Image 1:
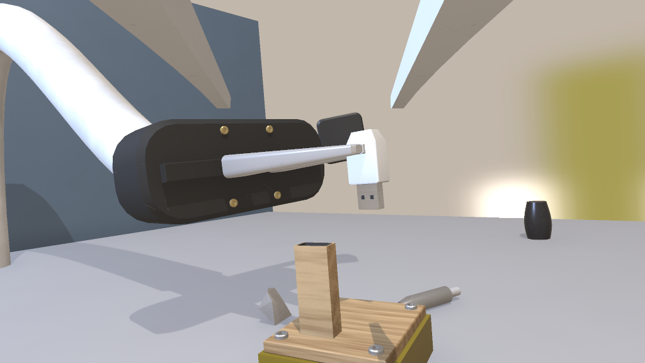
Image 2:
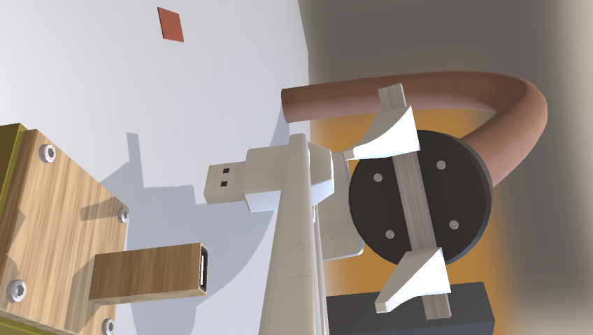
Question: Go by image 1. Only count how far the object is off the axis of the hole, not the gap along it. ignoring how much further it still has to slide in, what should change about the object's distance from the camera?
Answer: make it closer
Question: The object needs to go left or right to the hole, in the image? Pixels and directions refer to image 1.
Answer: Left
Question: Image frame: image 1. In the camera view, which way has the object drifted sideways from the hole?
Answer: To the right
